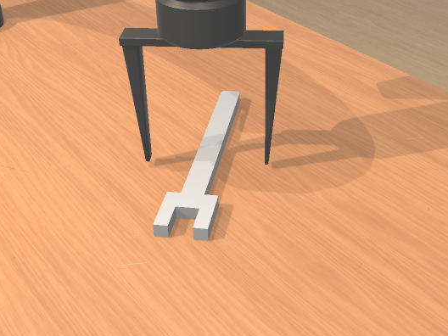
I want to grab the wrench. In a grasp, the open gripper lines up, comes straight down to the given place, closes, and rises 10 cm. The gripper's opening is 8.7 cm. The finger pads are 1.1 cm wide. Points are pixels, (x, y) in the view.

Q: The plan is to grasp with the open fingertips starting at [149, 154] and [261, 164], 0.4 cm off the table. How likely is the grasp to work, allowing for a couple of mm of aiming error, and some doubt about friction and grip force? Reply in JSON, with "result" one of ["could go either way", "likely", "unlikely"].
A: {"result": "likely"}
